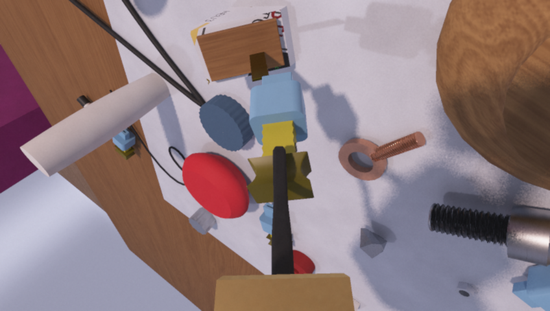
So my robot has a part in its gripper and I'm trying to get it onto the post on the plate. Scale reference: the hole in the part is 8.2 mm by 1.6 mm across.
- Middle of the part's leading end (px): [277, 79]
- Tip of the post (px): [260, 78]
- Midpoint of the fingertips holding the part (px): [279, 162]
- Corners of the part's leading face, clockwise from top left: [261, 76], [291, 71], [293, 81], [265, 86]
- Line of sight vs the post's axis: 24°
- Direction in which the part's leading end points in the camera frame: [-0.02, -0.84, 0.54]
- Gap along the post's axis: 0.0019 m
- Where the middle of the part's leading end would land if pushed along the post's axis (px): [277, 77]
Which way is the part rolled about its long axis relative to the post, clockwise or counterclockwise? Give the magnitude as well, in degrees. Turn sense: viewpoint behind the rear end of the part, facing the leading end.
Counterclockwise, 2°
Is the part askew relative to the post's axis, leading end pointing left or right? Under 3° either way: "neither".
Right
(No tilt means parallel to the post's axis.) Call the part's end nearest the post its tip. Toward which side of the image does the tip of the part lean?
Right
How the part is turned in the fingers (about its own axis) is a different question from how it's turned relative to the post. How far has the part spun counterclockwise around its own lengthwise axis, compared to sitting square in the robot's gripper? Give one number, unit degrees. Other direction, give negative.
10
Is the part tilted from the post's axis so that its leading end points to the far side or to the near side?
Near side
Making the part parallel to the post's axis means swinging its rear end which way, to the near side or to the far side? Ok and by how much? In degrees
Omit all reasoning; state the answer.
Near side, 18°
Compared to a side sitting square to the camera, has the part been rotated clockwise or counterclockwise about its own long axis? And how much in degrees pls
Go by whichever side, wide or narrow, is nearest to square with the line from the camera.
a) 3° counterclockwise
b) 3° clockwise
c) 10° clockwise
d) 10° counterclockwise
d
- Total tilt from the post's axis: 20°
